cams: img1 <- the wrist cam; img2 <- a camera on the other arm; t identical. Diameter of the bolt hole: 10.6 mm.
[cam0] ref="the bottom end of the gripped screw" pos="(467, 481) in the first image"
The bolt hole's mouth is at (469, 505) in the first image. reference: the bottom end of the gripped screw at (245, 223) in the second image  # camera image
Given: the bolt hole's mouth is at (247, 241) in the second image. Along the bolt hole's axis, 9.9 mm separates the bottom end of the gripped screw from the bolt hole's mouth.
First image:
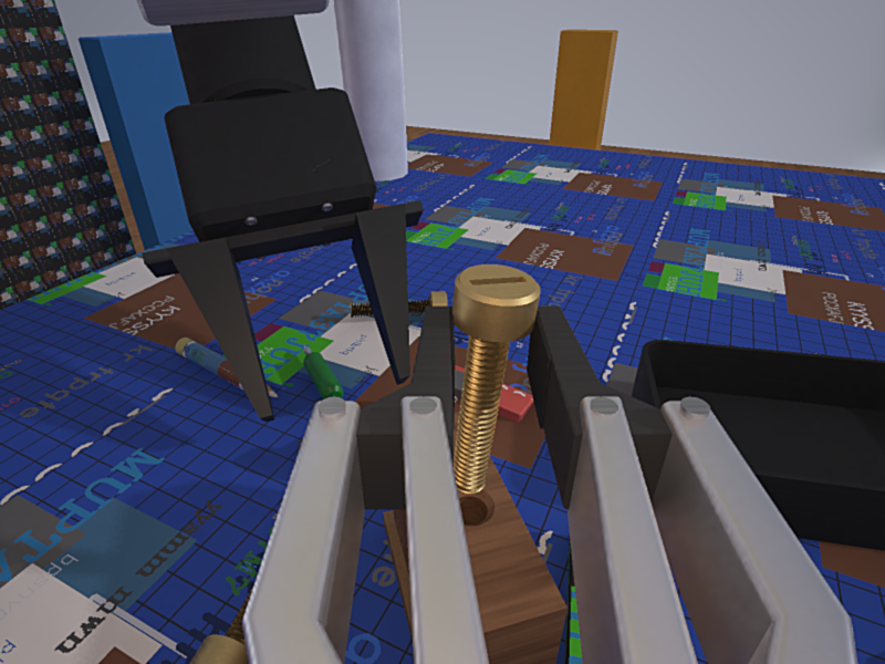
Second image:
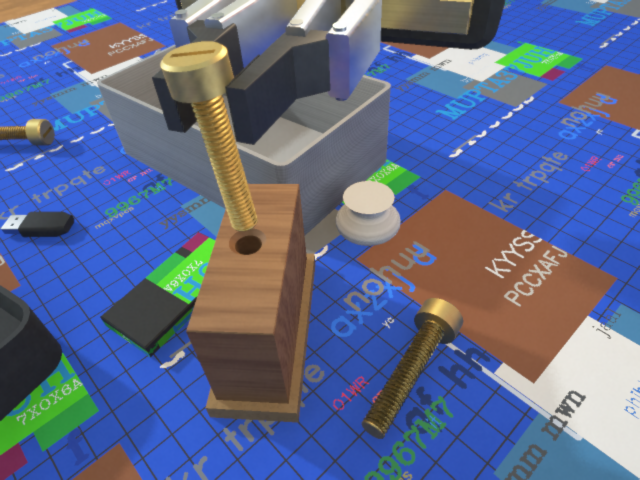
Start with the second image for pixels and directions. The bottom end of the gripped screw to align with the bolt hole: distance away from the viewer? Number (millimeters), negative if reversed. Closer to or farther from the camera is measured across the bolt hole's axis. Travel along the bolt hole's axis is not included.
0.5

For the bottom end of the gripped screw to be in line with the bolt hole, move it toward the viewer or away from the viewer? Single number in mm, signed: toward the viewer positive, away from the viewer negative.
-0.5

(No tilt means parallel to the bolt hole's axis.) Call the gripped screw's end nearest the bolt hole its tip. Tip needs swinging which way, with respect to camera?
Away from the camera.

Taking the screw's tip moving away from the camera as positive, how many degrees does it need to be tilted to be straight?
3°

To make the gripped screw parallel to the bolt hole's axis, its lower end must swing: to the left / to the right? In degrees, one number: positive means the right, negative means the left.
-4
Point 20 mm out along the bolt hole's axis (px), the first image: (471, 455)
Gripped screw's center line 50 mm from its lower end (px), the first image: (490, 332)
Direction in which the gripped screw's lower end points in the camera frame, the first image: [-0.08, 0.84, 0.53]
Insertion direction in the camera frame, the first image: [0.00, 0.85, 0.53]
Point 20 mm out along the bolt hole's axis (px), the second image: (238, 202)
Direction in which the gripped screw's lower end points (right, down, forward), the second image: [0.14, 0.72, 0.68]
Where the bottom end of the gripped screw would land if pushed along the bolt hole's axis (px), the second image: (249, 242)
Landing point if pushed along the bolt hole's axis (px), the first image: (467, 505)

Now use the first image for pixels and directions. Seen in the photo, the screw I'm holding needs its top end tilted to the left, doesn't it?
Yes

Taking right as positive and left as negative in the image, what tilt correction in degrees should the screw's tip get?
5°
